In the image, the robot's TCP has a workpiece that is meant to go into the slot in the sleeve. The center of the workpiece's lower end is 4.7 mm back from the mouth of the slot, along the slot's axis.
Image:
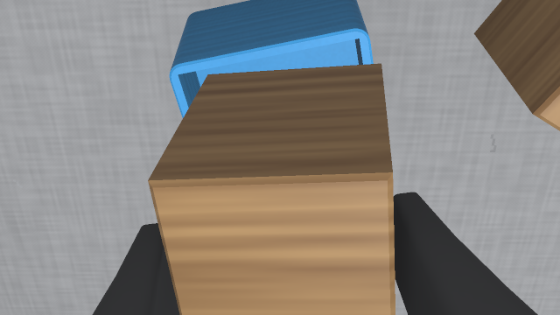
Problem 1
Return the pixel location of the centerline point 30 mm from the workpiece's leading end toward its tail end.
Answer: [283, 244]

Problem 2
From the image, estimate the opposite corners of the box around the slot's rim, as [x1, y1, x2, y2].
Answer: [177, 38, 381, 215]

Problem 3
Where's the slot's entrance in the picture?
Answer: [285, 134]

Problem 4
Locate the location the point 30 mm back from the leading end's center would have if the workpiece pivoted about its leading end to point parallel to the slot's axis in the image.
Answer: [308, 256]

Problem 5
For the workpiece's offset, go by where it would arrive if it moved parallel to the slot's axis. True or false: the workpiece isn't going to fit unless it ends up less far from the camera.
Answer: False

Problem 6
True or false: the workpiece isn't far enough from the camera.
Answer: True

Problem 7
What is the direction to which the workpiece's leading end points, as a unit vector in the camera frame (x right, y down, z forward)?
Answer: [0.13, -0.48, 0.87]

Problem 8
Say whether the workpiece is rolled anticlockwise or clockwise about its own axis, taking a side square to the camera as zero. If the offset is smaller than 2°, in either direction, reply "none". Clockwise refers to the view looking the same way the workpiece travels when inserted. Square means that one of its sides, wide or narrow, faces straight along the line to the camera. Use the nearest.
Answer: anticlockwise

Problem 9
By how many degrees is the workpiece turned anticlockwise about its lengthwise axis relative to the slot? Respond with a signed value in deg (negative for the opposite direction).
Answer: -5.6

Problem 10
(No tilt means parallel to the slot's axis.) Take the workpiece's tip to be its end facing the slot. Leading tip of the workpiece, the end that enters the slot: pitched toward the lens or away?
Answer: Away

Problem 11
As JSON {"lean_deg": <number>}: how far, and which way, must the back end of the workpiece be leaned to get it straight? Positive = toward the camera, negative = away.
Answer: {"lean_deg": -4.2}

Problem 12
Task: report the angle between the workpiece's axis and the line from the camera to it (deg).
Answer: 28.2°

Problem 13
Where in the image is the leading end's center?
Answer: [300, 144]

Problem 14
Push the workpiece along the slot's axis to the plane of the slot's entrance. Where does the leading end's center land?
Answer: [299, 131]

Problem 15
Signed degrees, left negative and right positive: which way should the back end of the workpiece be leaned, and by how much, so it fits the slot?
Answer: +6.4°

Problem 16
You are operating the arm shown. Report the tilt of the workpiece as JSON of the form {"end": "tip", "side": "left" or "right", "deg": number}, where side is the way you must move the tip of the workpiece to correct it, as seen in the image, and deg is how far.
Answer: {"end": "tip", "side": "left", "deg": 6.4}
